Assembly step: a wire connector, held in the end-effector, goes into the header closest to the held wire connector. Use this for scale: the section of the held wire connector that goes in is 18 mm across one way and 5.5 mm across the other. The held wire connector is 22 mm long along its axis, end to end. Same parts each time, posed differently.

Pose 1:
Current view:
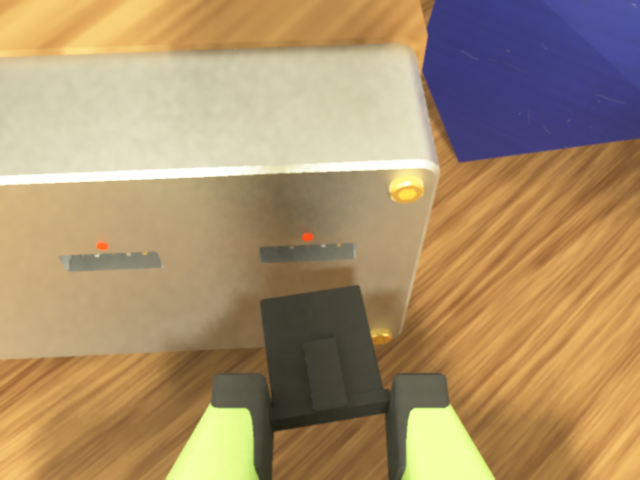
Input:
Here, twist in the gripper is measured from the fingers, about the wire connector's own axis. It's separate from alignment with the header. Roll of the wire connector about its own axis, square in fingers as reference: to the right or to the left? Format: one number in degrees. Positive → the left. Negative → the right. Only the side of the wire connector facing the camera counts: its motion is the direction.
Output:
0

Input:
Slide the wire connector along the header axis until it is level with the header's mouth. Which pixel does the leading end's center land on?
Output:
(308, 253)

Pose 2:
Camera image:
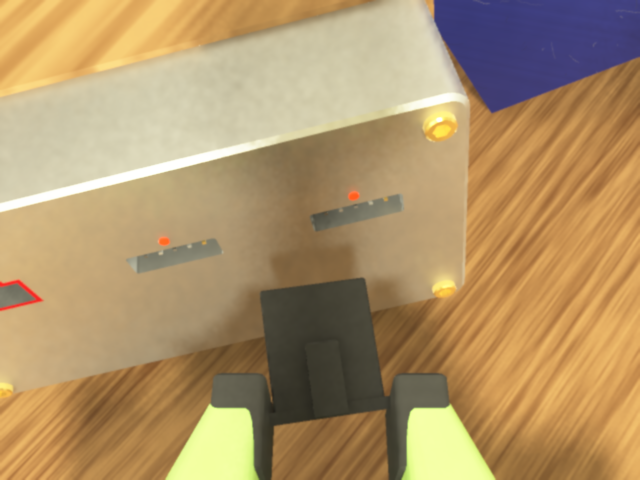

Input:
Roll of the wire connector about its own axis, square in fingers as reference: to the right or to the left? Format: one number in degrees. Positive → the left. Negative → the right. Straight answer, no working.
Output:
-3

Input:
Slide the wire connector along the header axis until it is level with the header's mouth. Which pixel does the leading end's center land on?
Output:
(298, 209)

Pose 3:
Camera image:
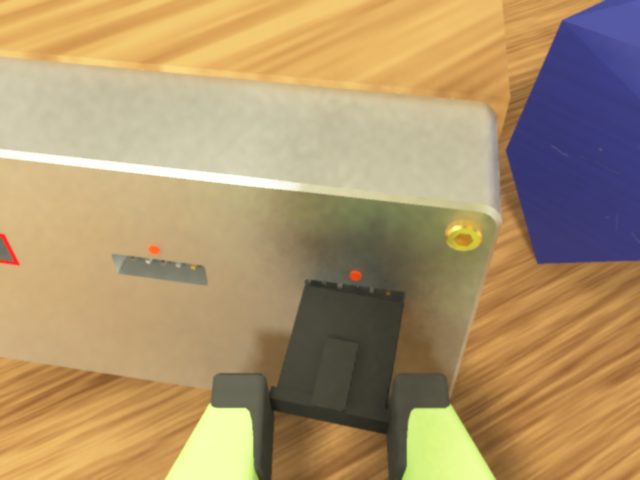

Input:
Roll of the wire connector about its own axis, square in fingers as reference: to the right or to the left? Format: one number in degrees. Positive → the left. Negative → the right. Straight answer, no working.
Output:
1

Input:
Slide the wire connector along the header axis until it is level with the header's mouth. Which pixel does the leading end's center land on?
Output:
(354, 295)

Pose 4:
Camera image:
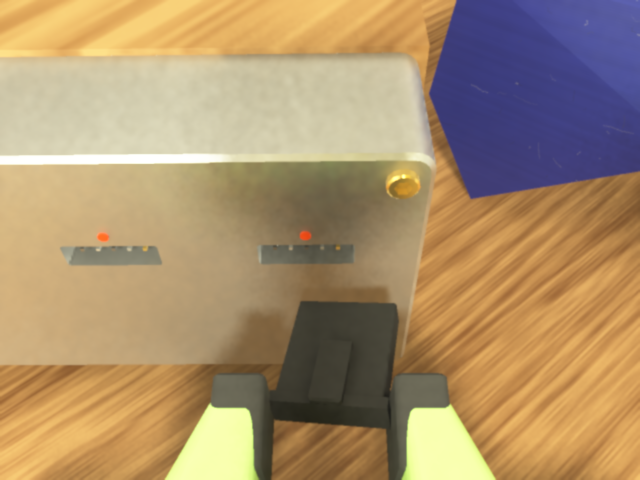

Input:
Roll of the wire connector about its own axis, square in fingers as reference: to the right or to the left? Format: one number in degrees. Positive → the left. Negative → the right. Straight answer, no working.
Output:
10

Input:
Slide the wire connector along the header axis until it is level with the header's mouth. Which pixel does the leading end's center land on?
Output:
(348, 270)

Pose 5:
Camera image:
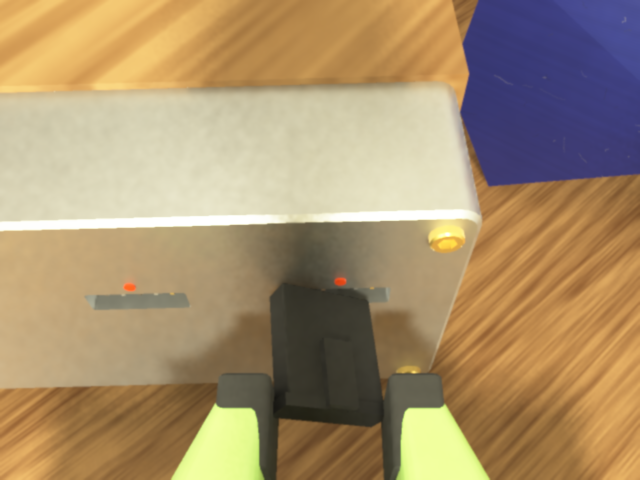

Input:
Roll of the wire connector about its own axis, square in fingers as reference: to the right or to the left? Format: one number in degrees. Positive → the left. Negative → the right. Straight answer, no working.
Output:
-30

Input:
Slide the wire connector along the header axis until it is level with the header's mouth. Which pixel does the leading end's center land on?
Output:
(319, 293)

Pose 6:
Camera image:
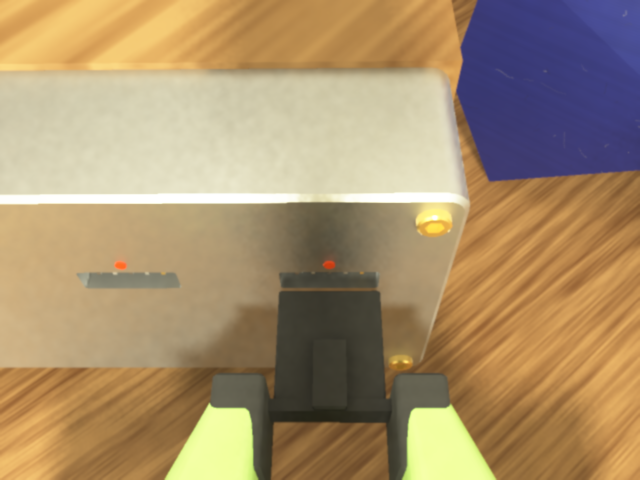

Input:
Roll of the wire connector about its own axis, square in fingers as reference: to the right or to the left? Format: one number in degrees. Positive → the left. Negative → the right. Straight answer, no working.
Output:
0

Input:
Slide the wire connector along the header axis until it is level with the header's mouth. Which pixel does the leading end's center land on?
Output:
(329, 280)

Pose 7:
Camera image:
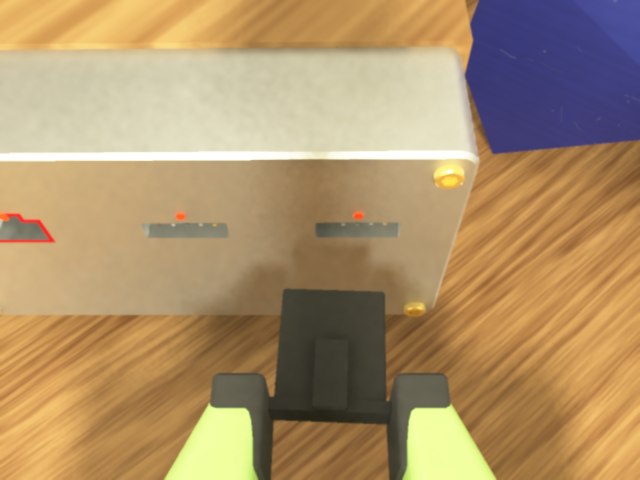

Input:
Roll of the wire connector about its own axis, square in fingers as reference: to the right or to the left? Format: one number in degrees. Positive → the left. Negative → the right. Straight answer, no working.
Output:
0

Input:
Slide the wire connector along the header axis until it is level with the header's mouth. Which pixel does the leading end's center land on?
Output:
(333, 198)

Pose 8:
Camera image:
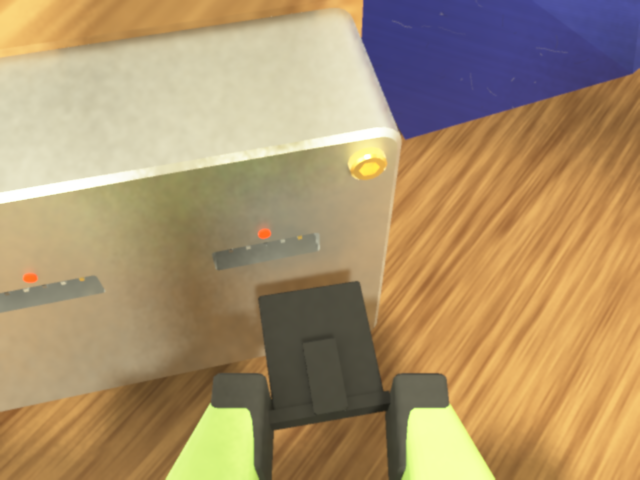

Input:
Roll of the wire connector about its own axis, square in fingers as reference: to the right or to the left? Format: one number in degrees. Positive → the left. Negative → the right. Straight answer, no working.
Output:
-1

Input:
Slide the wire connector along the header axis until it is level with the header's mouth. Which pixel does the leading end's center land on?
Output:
(303, 270)
